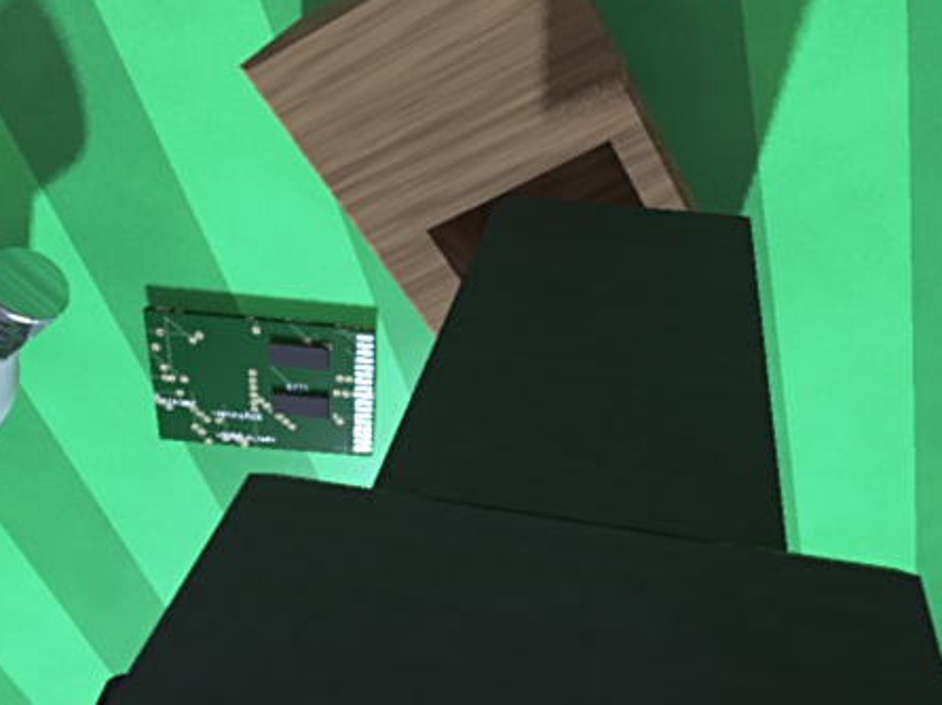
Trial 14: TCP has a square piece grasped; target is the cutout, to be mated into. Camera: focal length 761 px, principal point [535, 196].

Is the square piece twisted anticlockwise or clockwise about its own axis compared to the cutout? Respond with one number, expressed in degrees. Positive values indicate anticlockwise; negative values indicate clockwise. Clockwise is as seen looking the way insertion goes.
-28

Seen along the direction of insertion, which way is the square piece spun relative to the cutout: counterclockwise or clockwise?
It's spun clockwise.

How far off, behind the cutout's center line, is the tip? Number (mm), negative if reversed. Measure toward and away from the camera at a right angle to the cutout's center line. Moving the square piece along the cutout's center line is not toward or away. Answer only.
-6.1

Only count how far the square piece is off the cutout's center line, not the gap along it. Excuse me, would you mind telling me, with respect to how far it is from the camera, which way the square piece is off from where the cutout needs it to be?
Too near the camera

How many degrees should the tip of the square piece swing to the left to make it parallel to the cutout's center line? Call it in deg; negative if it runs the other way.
11

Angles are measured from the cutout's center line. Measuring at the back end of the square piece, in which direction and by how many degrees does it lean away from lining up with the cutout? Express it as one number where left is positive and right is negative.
+11°

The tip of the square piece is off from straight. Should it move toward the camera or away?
away

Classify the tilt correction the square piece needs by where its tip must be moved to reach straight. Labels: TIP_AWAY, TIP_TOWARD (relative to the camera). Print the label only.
TIP_AWAY

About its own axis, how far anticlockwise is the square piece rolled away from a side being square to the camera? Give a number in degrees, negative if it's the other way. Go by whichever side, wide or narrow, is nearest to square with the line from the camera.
4

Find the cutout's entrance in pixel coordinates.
[563, 266]

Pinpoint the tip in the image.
[616, 298]

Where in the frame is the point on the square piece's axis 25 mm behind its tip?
[595, 444]

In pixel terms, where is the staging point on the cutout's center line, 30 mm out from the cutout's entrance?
[571, 387]

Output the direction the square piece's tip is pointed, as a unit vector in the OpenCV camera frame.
[0.18, -0.51, 0.84]

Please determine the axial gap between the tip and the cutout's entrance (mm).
20.3

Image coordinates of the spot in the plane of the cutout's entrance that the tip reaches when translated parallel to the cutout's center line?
[604, 228]

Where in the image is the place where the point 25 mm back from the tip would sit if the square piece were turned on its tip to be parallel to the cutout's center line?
[639, 431]
